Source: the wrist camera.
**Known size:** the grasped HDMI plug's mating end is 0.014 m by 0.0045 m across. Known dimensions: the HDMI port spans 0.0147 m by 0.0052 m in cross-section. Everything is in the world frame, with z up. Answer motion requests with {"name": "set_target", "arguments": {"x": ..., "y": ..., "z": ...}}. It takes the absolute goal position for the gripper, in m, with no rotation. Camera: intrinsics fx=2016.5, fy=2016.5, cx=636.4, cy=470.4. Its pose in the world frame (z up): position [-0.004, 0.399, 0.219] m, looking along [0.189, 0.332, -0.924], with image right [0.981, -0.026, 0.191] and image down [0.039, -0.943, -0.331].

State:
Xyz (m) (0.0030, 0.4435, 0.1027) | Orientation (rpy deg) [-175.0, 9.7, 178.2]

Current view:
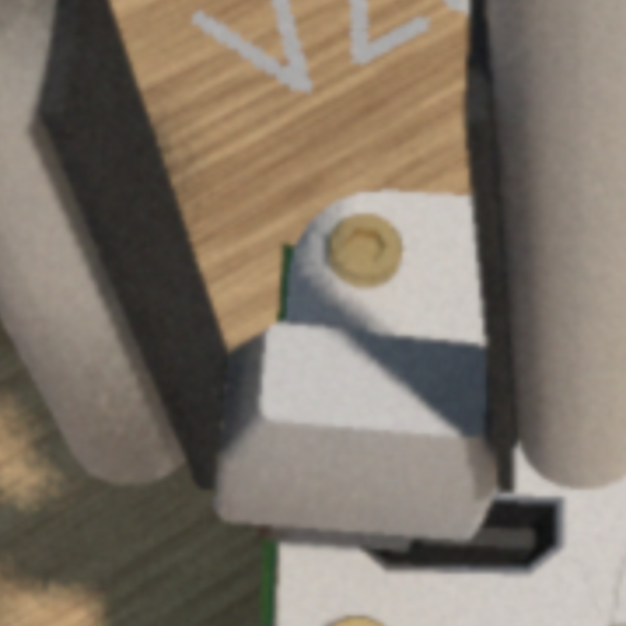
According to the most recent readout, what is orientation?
[-175.0, 9.7, 178.2]
